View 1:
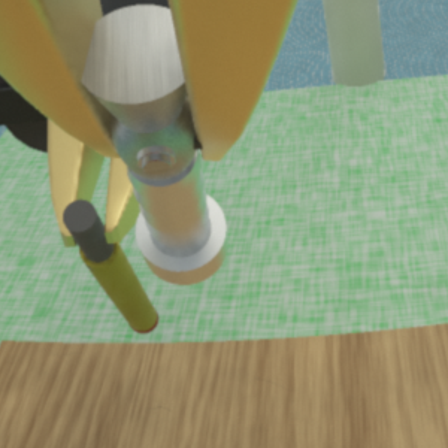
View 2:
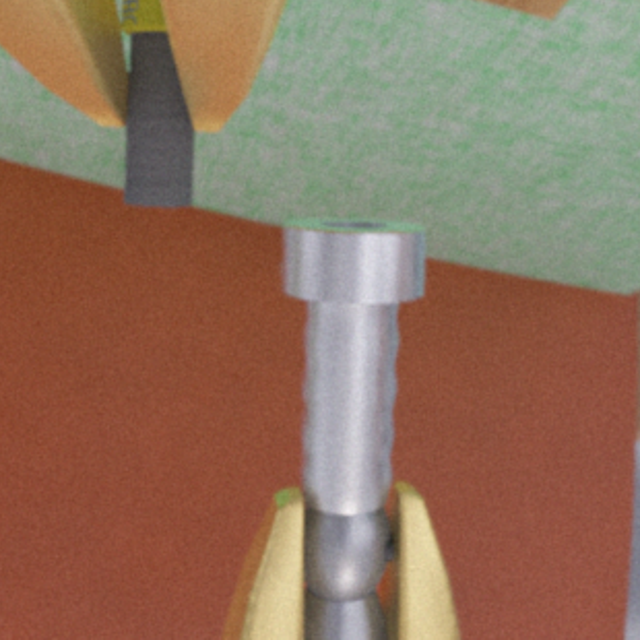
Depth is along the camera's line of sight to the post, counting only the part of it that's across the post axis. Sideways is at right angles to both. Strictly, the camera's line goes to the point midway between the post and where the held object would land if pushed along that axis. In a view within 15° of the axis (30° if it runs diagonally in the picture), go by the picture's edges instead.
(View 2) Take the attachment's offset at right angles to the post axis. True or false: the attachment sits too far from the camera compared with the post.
True
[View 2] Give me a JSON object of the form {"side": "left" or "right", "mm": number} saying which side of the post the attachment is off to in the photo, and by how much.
{"side": "right", "mm": 25.0}
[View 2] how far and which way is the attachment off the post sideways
25.0 mm right
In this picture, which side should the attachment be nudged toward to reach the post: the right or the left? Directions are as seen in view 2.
It should be nudged toward the left.
